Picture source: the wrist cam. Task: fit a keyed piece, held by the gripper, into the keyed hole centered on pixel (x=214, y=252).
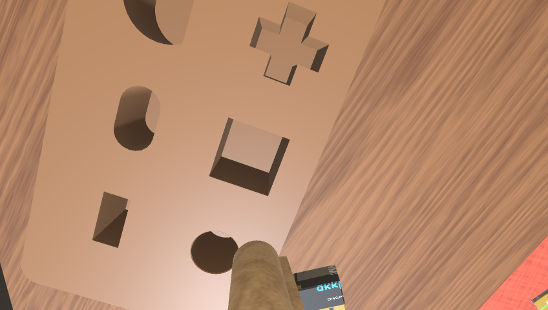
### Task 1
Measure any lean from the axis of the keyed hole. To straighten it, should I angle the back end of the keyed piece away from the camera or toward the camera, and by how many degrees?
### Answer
Away from the camera, 12 degrees
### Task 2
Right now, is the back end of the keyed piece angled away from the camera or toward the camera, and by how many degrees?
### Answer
Toward the camera, 12 degrees
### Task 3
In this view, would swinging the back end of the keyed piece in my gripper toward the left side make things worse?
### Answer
No
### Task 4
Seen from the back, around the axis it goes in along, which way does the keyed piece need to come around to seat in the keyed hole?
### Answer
Clockwise
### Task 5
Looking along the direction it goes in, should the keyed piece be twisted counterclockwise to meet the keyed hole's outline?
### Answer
No.
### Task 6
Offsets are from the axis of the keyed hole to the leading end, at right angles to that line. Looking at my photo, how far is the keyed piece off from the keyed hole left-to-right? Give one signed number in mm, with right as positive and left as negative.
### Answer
+15 mm
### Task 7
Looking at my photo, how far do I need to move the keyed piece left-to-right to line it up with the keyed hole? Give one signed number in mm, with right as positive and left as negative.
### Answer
-15 mm
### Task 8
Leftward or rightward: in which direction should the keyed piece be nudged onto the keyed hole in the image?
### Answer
Leftward
